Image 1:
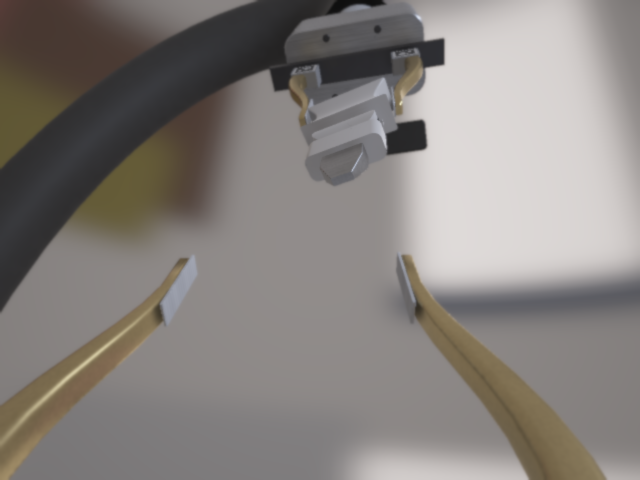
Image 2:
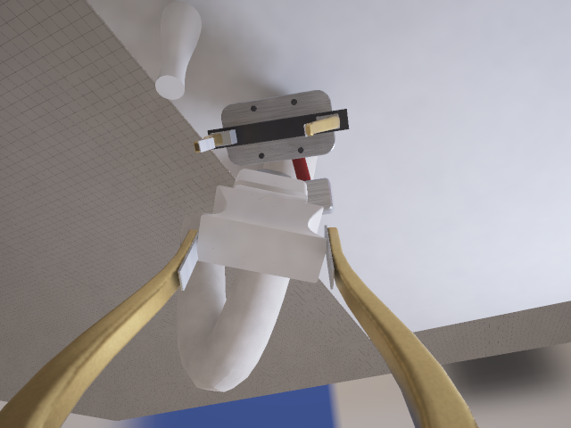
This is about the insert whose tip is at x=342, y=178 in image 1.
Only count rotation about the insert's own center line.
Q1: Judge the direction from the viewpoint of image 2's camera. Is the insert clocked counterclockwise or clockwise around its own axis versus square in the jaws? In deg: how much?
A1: Clockwise, 13°
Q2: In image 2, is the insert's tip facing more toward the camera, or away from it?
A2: Away
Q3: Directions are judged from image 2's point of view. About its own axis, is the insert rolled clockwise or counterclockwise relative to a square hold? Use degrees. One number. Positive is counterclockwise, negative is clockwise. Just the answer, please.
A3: -13
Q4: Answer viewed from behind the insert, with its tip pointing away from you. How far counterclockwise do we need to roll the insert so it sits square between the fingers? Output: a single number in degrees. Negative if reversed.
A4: 13
